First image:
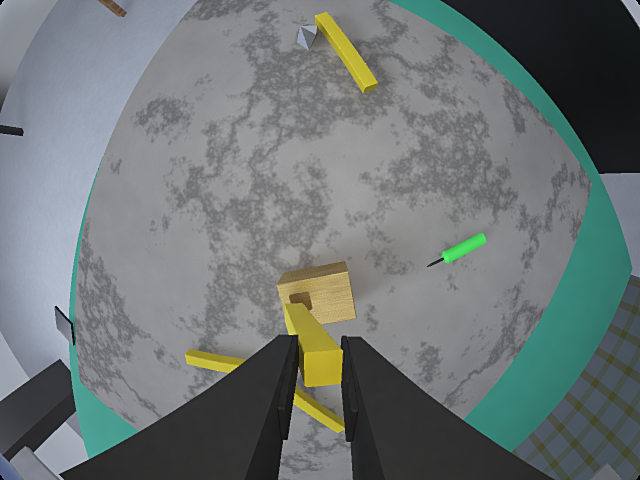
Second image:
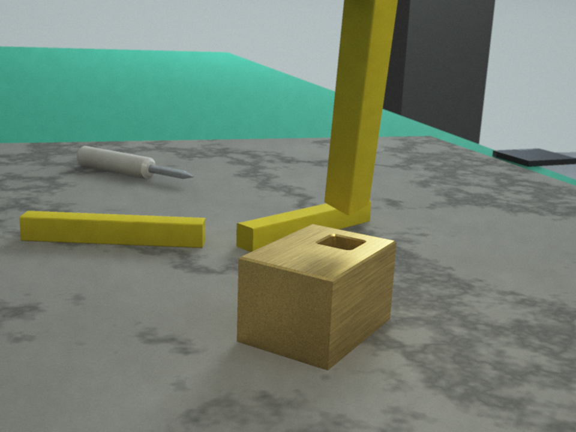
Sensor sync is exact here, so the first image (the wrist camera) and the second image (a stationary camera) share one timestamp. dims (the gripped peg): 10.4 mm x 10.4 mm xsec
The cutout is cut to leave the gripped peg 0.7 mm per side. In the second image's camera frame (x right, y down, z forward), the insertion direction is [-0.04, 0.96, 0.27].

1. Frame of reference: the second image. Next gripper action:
Swing the gripped peg's rear end 3 degrees left and 18 degrees away from the camera, pivoting on its tip. Twist it 13 degrees counterclockwise, as seen from its rear end. Shift the gripped peg 1.0 mm left and 2.8 mm toward the camera. Then guide it straight in.
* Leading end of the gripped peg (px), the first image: (294, 312)
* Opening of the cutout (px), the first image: (301, 302)
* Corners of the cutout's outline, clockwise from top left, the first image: (289, 295), (308, 291), (312, 310), (293, 313)
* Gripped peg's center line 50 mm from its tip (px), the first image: (308, 340)
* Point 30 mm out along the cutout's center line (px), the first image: (295, 326)
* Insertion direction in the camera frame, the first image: [0.01, -0.14, 0.99]
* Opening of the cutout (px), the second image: (341, 241)
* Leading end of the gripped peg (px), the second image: (346, 202)
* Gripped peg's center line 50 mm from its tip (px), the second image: (365, 47)
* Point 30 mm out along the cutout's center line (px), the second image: (346, 146)
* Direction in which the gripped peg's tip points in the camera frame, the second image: [-0.05, 0.83, 0.56]
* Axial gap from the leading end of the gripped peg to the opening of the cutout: 11.9 mm
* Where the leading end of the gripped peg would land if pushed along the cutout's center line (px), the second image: (344, 239)
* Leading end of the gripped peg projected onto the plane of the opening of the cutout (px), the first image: (296, 304)
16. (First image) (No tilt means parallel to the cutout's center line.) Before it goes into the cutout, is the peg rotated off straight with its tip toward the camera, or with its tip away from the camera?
It's rotated with its tip away from the camera.
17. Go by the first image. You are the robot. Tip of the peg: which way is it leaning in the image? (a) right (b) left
b
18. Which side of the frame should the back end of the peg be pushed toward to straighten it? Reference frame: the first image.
Left
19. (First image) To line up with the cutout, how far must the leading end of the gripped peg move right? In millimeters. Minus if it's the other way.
2.6
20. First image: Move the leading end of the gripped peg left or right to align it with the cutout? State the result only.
Right
